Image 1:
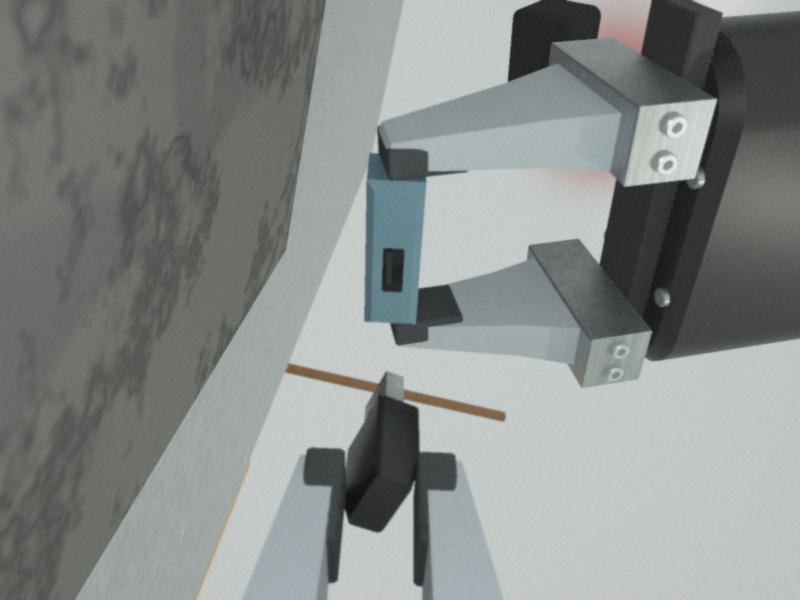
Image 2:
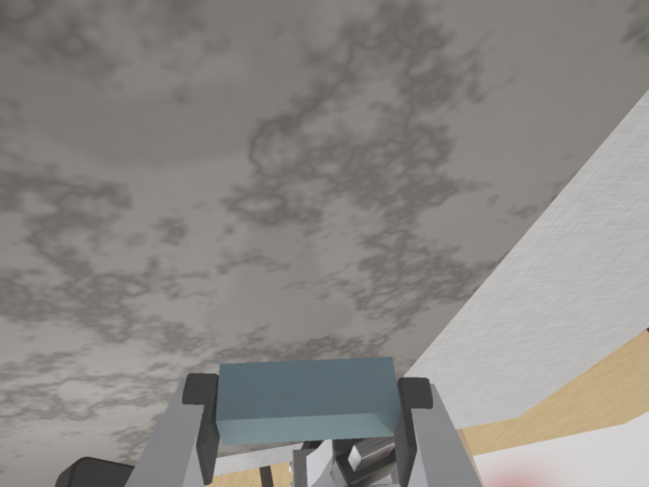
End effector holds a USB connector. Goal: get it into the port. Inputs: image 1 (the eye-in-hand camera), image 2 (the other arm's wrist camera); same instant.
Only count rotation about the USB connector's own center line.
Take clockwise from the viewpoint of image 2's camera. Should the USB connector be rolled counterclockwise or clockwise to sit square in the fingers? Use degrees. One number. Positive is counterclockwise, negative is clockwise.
-22
